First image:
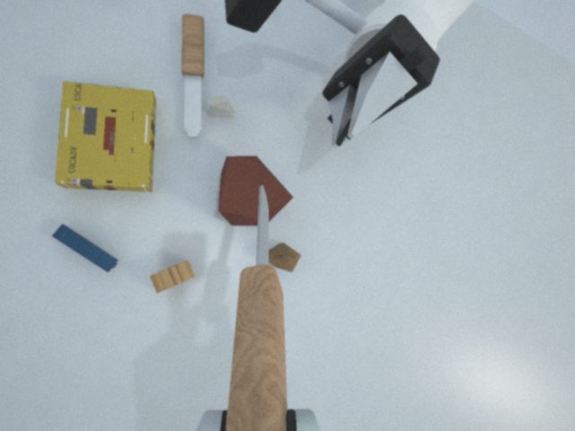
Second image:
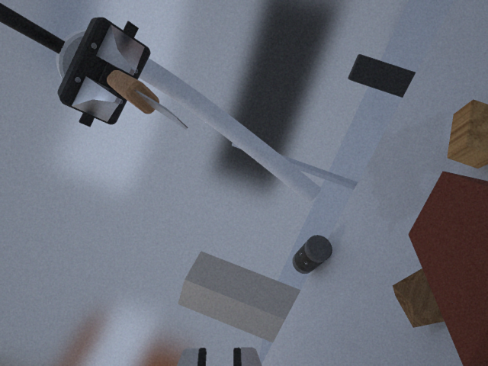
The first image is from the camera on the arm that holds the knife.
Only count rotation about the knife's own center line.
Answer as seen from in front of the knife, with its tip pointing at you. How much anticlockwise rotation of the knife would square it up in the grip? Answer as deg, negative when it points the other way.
15

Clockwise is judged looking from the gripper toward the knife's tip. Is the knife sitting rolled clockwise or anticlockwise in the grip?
anticlockwise

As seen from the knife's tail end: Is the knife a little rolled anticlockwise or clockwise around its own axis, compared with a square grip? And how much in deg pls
anticlockwise, 15°
